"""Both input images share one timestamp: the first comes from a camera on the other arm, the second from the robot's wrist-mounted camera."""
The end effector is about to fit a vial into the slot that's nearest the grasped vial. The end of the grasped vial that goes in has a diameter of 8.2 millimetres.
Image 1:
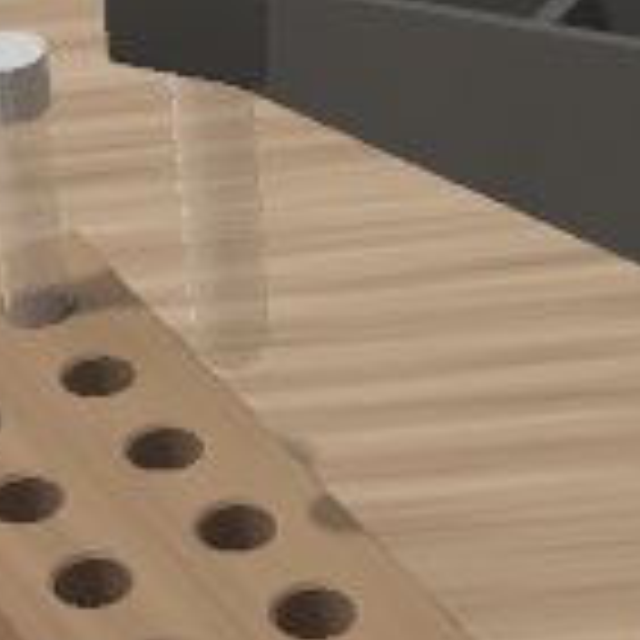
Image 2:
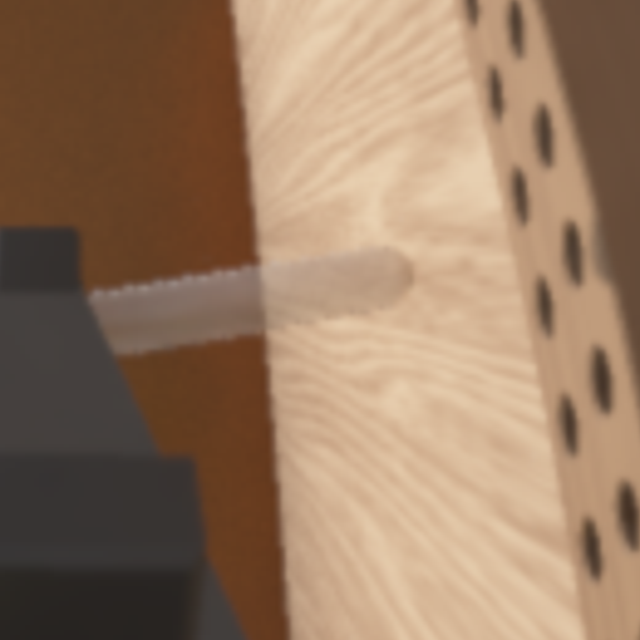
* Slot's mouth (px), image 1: (237, 524)
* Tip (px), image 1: (233, 360)
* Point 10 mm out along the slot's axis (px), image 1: (230, 453)
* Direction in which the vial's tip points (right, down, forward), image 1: [0.09, 0.78, 0.62]
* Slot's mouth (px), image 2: (571, 255)
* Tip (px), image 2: (411, 271)
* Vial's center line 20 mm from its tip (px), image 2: (261, 298)
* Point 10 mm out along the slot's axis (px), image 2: (500, 263)
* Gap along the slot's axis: 22.4 mm
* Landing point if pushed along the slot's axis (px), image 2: (574, 252)
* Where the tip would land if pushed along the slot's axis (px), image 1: (248, 521)

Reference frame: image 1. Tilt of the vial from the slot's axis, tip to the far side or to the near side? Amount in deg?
4° to the far side

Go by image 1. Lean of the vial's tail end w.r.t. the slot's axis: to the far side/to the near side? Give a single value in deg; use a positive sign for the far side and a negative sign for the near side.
-4

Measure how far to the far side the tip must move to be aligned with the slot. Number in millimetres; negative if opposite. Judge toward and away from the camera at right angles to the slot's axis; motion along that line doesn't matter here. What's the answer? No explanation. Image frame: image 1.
-0.4

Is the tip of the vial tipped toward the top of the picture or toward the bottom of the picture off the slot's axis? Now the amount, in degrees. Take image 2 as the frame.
4° up

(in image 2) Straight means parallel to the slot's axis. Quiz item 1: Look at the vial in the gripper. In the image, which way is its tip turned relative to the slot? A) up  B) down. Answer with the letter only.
A
